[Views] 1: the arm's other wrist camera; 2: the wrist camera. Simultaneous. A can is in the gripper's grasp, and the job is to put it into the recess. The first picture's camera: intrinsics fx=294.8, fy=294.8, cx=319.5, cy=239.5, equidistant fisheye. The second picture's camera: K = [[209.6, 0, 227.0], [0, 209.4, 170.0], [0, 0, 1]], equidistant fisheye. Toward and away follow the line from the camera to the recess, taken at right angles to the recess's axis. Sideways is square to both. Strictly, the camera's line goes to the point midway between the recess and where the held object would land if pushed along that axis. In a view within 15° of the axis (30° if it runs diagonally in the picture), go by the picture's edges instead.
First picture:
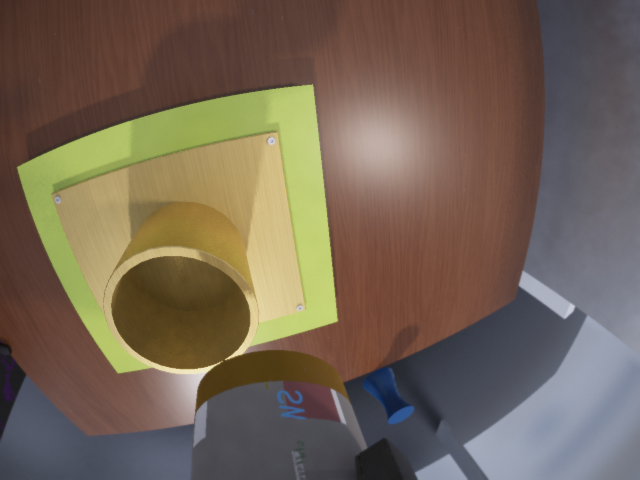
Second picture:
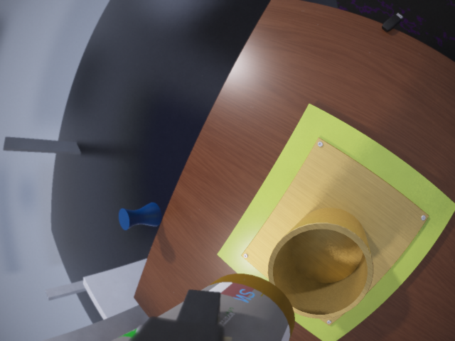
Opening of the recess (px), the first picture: [179, 321]
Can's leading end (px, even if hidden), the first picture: [270, 397]
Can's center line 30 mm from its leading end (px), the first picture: [279, 457]
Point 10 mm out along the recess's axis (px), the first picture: [178, 334]
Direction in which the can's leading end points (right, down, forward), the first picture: [-0.21, -0.40, 0.89]
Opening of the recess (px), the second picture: [318, 275]
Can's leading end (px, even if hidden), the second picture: [247, 314]
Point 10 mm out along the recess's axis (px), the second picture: [316, 282]
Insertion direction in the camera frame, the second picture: [0.53, 0.01, 0.85]
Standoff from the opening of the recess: 40.9 mm
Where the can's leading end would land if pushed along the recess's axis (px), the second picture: [270, 287]
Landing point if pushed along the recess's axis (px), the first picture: [255, 336]
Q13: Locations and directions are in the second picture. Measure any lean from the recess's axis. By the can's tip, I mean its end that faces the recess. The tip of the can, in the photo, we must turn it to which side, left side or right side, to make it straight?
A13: right
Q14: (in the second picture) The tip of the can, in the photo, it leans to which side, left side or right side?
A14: left
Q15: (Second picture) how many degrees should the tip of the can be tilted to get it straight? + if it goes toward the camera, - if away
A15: +5°
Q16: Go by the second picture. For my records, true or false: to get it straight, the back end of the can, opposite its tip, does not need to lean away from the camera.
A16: False
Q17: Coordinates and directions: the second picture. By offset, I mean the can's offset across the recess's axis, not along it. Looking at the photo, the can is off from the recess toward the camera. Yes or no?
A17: No
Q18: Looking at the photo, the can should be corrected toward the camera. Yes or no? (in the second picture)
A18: Yes
